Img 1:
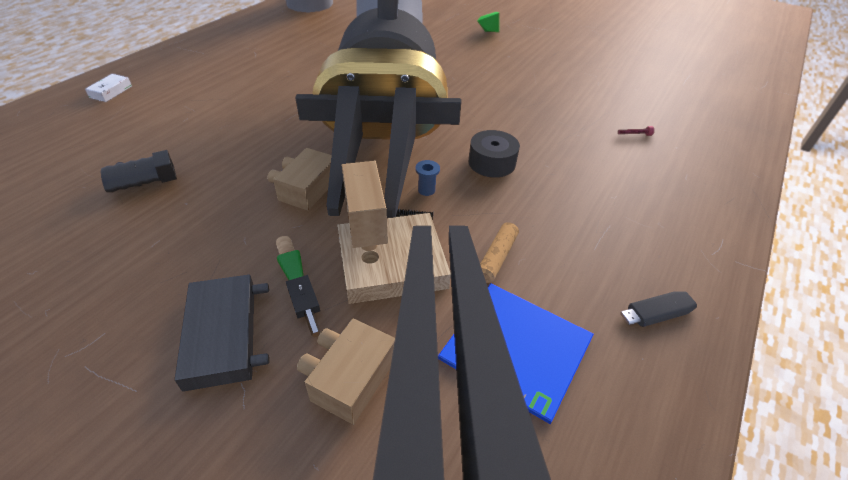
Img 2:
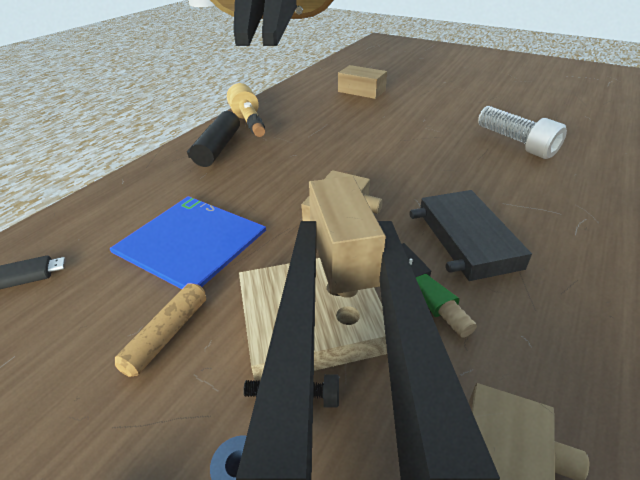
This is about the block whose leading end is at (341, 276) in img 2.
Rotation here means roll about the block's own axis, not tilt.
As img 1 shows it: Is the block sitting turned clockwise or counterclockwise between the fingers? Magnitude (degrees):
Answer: counterclockwise, 13°
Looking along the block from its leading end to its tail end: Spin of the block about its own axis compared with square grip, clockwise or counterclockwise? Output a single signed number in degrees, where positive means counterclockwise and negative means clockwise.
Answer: -13
